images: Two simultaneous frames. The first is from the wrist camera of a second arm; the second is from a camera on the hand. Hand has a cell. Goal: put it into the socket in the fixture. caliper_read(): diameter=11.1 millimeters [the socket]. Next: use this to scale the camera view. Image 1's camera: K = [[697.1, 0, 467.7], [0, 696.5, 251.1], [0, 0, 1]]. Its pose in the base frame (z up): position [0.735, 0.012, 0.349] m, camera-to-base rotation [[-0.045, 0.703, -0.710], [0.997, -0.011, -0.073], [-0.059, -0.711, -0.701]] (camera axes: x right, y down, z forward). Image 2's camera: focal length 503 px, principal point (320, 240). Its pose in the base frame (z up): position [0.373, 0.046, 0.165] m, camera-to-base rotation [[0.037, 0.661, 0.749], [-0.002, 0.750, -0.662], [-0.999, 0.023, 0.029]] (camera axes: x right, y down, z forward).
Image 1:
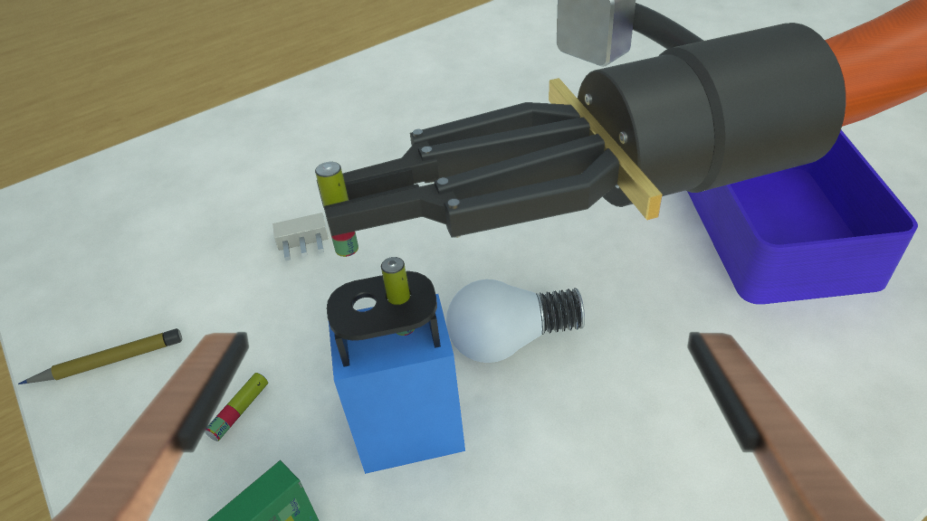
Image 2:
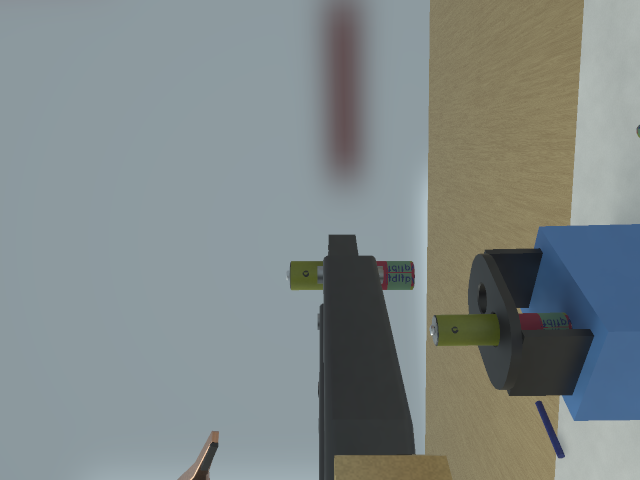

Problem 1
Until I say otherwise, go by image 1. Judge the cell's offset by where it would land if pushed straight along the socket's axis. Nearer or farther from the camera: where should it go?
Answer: nearer
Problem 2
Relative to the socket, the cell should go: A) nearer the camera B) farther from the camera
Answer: A
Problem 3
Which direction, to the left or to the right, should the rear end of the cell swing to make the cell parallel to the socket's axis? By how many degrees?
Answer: Left, 0.7°
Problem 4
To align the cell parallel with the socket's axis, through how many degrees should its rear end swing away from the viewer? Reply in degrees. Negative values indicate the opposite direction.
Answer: -1.7
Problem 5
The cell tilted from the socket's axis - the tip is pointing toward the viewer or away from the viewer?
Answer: Toward
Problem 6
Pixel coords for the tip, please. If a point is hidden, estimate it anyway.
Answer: (346, 249)
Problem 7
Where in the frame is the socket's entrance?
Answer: (363, 301)
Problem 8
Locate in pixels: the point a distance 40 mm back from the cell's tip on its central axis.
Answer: (329, 176)
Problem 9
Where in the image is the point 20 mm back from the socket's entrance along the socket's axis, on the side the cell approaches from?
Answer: (356, 271)
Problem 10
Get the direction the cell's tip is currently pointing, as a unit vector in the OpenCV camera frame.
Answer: [0.06, 0.73, 0.68]
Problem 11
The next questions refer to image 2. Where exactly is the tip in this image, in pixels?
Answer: (412, 275)
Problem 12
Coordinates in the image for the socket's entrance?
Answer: (482, 298)
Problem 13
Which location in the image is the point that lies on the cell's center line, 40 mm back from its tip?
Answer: (301, 275)
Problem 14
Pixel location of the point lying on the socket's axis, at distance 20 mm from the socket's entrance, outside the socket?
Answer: (426, 299)
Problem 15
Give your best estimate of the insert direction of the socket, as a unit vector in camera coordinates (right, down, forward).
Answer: [1.00, -0.02, -0.03]
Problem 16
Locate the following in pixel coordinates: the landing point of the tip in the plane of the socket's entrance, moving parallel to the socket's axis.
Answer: (484, 273)
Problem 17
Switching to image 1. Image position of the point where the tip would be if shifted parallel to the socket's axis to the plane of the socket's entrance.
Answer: (356, 288)
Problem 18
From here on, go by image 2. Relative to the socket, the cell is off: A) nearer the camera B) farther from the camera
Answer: A
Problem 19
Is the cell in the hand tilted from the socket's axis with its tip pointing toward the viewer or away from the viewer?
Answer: Away
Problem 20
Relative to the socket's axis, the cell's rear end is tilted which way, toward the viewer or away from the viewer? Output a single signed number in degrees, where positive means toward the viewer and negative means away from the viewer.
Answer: 1.6
